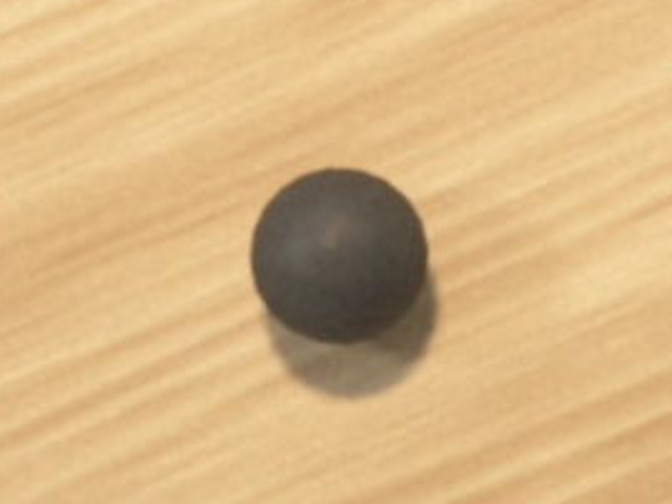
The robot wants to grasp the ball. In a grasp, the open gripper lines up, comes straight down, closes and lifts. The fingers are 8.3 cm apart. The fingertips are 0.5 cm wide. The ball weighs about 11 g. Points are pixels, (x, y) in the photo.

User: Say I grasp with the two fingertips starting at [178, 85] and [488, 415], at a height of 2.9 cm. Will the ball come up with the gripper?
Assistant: No
